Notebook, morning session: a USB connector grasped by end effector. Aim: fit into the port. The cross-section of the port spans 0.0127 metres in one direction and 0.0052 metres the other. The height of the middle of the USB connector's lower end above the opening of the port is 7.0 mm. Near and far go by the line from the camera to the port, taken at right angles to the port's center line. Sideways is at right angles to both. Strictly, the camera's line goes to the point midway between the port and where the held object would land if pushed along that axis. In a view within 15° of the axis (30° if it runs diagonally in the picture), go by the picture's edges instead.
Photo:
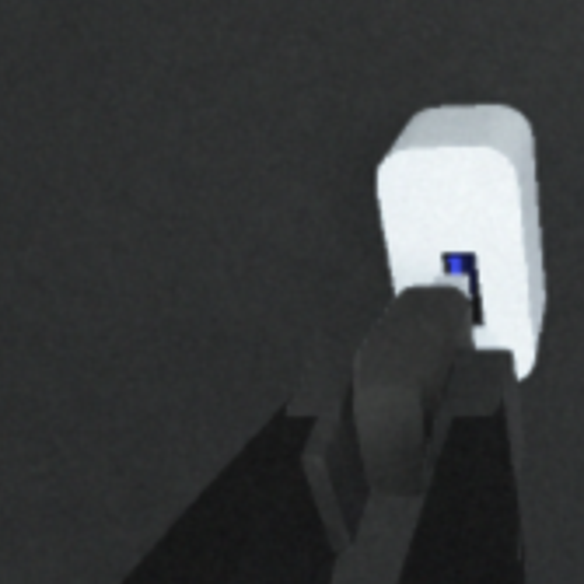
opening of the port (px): [463, 290]
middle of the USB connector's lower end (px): [455, 315]
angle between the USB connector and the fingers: 12 degrees
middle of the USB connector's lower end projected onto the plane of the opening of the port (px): [464, 289]
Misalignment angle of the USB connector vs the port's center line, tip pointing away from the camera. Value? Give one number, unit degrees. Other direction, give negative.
+11
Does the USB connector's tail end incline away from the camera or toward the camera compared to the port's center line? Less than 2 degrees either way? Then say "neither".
toward
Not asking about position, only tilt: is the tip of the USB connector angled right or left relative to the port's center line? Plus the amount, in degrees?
4 degrees right
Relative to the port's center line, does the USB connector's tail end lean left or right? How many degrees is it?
4 degrees left
